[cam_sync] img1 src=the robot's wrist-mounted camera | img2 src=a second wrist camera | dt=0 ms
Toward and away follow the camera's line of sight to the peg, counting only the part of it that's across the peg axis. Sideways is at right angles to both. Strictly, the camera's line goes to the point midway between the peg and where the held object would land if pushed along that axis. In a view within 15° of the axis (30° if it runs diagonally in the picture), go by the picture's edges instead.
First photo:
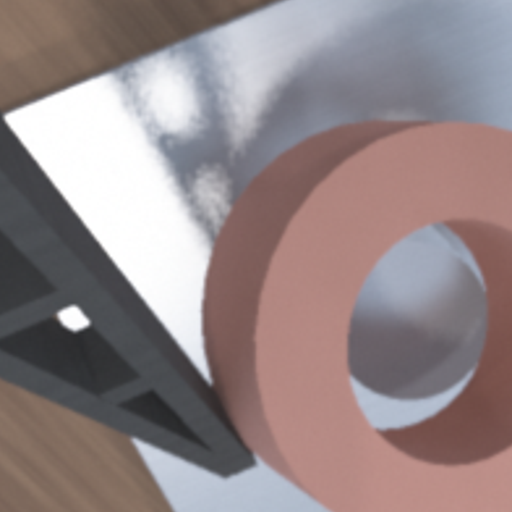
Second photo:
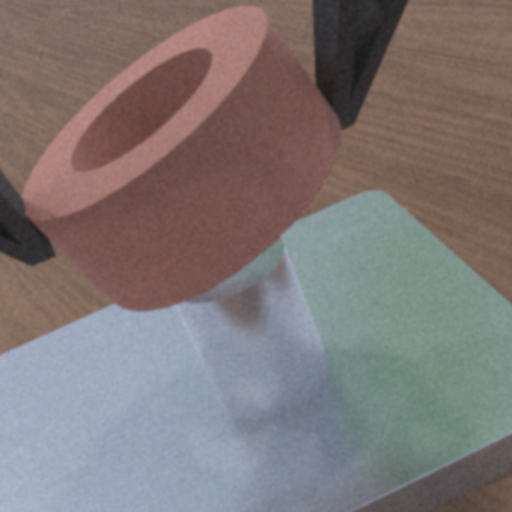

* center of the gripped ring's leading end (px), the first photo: (390, 320)
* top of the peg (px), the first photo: (411, 323)
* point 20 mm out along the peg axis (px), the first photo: (439, 368)
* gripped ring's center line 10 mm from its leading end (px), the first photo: (425, 332)
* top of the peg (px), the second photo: (225, 265)
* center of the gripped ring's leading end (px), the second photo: (219, 203)
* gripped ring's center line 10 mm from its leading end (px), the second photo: (179, 155)
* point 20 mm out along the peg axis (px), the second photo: (180, 160)
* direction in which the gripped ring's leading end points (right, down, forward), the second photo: [0.55, 0.64, 0.53]
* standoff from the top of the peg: 13.1 mm
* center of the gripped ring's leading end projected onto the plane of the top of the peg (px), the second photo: (248, 271)
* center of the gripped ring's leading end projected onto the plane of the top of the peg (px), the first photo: (375, 293)

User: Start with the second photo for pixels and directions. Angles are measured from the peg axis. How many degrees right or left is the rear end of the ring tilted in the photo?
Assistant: 16° left.

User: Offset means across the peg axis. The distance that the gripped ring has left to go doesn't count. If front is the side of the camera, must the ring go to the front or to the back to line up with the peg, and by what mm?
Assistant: To the back, 5.2 mm.

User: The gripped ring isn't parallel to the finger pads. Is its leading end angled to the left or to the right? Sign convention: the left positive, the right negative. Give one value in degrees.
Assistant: -16

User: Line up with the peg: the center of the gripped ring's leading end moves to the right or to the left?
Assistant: left

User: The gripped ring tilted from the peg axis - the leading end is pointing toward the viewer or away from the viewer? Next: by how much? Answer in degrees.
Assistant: 1 degree away

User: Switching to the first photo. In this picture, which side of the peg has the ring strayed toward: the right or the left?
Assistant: It has strayed toward the left.

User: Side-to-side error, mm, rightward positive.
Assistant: -2.1 mm
